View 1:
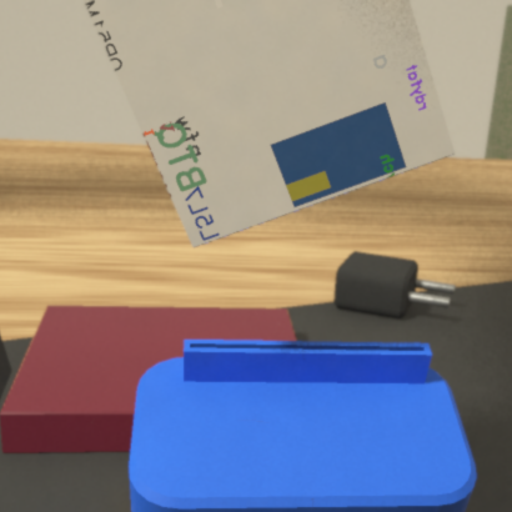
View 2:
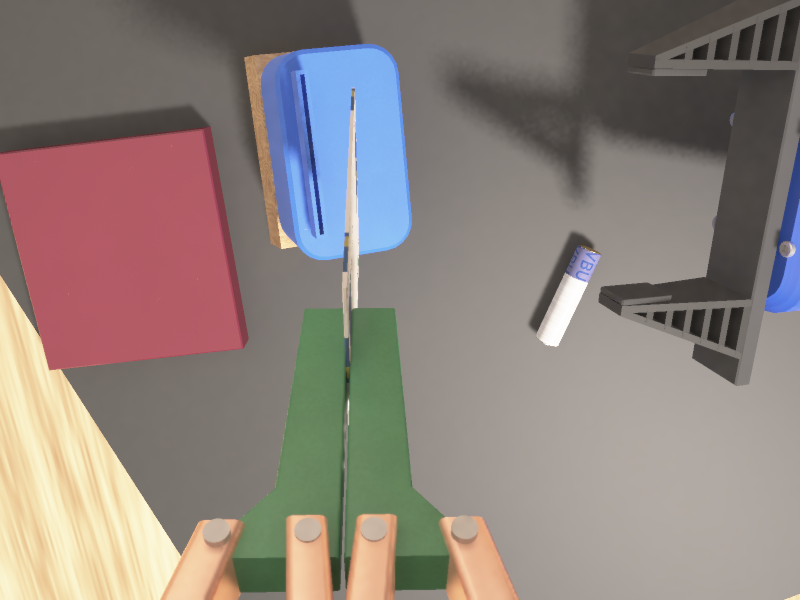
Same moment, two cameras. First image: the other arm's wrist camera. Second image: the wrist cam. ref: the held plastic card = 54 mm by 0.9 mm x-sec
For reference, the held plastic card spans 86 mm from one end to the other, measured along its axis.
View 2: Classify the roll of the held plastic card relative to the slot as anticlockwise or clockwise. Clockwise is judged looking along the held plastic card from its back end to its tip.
Clockwise
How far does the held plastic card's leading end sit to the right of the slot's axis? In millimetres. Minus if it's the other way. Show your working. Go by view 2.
Tip at (355, 172), slot at (312, 156)
Gap along the axis ≈ 41.6 mm
Pushed straight in, it lands at (325, 161)
Its miss has a component of 13.2 px to the right
Scale that way ≈ 2.86 px/mm
Offset = 13.2 / 2.86 = 4.6 mm
Answer: 4.6
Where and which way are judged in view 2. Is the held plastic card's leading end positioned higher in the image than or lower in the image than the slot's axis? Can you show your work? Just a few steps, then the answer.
Tip at (355, 172), slot at (312, 156)
Gap along the axis ≈ 41.6 mm
Pushed straight in, it lands at (325, 161)
Its miss has a component of 5.1 px toward the bottom of the picture
Scale that way ≈ 2.95 px/mm
Offset = 5.1 / 2.95 = 1.7 mm
Answer: Lower
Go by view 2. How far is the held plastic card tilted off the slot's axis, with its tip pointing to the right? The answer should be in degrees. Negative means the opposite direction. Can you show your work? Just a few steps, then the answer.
Tip at (355, 172)
50 mm back along its center line: (352, 278)
If it were straight, that would be at (407, 192)
The difference has a component of 48.8 px to the left
At about 3.98 px/mm, that's 48.8 / 3.98 = 12.3 mm
Its back end leans asin(12.3 / 50) = 14° that way, so its tip points to the right
Answer: 14
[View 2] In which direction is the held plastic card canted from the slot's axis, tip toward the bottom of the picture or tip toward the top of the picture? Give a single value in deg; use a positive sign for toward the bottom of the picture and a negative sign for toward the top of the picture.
-26
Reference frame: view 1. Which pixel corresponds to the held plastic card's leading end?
(321, 201)
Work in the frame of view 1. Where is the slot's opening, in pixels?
(309, 347)
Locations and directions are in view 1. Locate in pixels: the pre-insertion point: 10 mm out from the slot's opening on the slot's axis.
(314, 313)
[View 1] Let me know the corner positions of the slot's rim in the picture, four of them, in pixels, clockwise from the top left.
(193, 343), (420, 346), (421, 351), (193, 347)
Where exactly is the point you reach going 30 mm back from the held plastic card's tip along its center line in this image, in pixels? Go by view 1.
(265, 50)
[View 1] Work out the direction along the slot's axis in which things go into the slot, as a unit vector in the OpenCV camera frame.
[-0.10, 0.78, 0.62]
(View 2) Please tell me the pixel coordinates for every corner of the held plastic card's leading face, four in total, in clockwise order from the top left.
(351, 91), (355, 91), (358, 242), (356, 242)
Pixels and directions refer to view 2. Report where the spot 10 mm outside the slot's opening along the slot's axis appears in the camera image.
(318, 159)
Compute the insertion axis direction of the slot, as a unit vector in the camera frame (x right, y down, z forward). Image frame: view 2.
[-0.29, -0.24, 0.92]
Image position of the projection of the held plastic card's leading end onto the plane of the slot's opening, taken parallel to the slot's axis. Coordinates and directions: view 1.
(301, 360)
